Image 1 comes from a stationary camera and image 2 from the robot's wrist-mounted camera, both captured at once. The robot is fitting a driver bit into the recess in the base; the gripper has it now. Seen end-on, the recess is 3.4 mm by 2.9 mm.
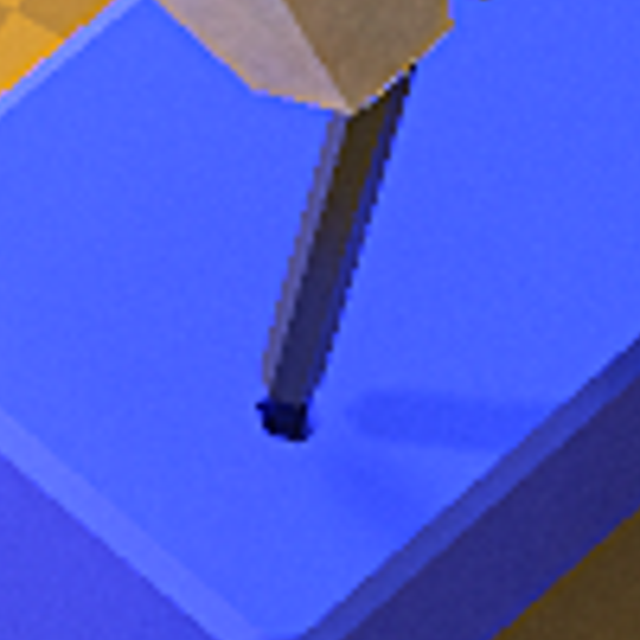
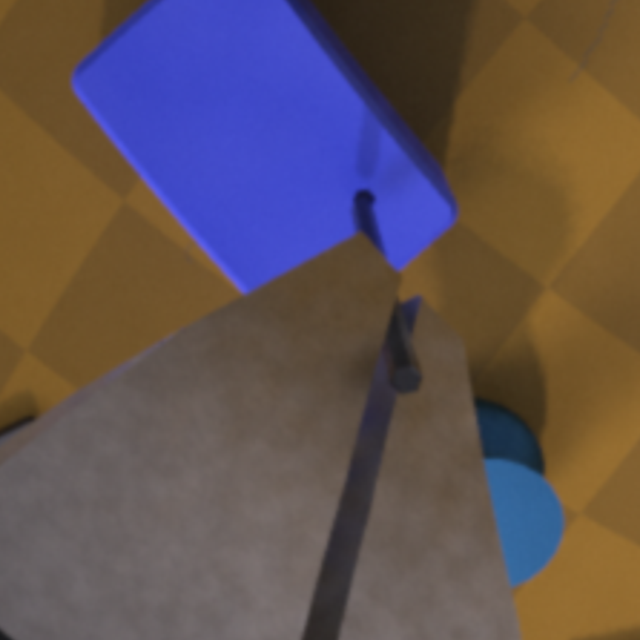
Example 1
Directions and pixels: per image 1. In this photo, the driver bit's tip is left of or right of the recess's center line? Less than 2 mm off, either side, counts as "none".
none
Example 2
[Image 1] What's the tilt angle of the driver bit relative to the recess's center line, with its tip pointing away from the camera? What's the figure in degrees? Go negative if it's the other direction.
+2
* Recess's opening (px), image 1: (290, 414)
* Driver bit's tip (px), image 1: (288, 380)
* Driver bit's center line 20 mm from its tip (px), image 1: (357, 145)
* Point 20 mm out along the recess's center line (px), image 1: (366, 173)
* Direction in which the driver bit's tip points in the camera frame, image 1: [-0.02, 0.36, 0.93]
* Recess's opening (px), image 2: (364, 200)
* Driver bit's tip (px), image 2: (361, 207)
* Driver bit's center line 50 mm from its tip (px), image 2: (404, 372)
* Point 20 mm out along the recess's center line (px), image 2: (372, 246)
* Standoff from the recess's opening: 2.3 mm
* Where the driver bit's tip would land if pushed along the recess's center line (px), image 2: (361, 203)
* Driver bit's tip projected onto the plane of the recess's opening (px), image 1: (280, 406)
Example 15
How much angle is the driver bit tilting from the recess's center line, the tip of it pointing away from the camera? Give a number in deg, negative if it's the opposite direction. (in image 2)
-1
